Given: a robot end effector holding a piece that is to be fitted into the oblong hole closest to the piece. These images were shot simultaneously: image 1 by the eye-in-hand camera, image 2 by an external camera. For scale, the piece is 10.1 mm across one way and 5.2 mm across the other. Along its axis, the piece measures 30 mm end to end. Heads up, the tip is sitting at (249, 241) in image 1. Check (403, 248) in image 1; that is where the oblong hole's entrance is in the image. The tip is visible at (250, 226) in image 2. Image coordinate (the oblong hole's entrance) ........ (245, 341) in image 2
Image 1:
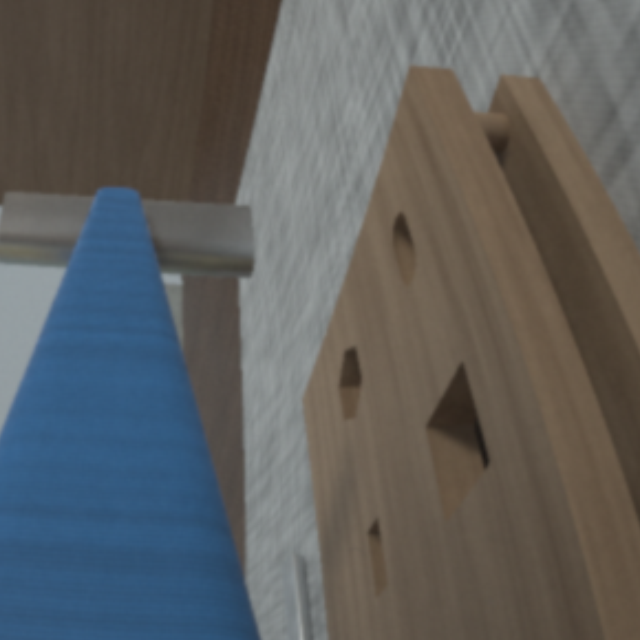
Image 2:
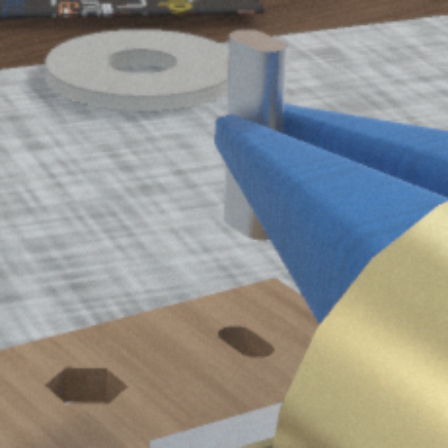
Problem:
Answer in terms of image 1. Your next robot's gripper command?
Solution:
It's lined up and straight, so slide it straight in.
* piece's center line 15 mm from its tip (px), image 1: (124, 234)
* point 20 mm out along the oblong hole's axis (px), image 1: (245, 241)
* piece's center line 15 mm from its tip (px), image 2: (254, 133)
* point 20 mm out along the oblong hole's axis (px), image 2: (250, 223)
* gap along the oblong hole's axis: 19.5 mm
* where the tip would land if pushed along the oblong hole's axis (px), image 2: (246, 341)
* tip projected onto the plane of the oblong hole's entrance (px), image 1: (403, 248)
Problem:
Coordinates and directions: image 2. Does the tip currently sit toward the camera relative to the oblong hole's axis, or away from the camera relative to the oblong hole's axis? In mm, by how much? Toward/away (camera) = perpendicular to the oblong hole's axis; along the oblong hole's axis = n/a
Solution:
0.0 mm
